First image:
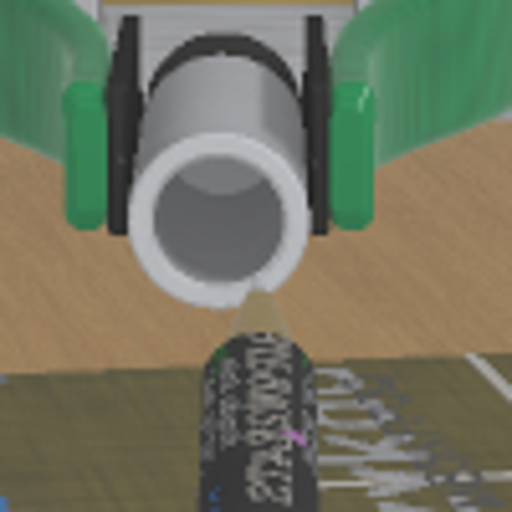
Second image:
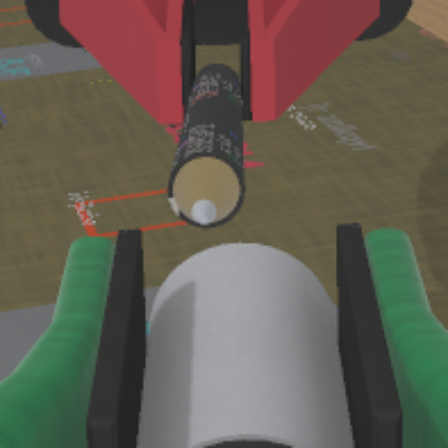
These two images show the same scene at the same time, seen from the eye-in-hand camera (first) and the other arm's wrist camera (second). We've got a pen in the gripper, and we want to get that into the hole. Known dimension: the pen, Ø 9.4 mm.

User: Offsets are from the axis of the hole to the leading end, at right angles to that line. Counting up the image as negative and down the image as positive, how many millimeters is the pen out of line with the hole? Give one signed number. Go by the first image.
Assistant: -1.4 mm
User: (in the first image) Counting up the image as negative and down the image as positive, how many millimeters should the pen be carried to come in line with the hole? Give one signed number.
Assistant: +1.4 mm
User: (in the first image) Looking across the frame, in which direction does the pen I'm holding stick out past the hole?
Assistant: To the right.
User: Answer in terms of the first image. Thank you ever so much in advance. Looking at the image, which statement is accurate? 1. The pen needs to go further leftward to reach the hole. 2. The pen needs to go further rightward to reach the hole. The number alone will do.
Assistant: 1
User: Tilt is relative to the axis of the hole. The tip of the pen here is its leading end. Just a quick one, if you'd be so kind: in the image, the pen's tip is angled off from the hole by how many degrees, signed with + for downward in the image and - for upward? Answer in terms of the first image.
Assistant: -11°
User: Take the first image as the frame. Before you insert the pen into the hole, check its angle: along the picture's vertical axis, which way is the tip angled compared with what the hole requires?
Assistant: Up
